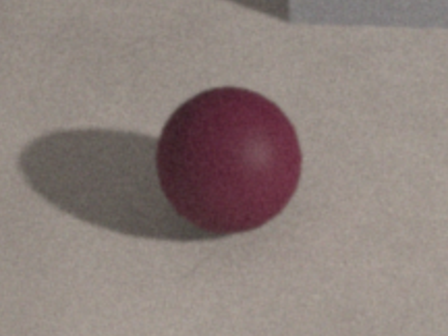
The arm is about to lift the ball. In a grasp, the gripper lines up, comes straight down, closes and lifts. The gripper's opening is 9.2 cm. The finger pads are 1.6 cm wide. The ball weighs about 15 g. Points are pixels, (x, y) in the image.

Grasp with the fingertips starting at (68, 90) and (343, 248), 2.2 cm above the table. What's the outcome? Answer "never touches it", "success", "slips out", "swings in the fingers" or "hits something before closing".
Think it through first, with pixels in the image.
Way in: clear.
The fingers overlap it by 1.5 cm from their tips.
Width at the pads: 3.4 cm
Once gripped, the pads press on it about 15° from head-on.
Weight: about 15 g
Center of mass: (228, 160), 0.9 cm horizontally from the middle of where it's gripped
The pads can hold that.
Answer: success
